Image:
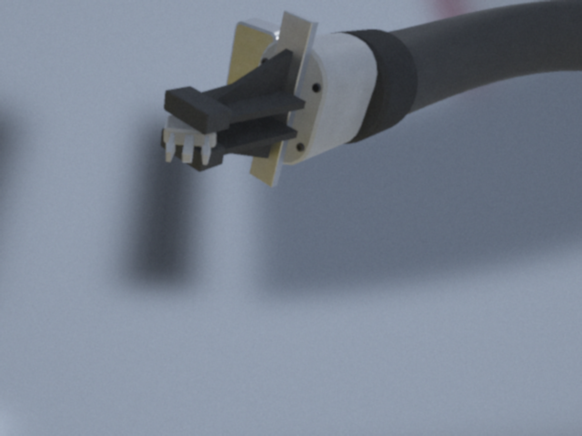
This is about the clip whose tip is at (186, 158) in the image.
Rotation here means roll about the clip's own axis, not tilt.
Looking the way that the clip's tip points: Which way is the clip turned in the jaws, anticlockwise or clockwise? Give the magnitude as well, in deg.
Clockwise, 5°
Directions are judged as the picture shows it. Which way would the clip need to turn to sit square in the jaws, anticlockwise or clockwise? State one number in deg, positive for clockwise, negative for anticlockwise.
5
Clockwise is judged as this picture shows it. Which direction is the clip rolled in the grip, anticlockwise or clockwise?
Anticlockwise
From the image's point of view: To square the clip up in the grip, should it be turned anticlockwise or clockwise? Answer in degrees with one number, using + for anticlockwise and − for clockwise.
-5
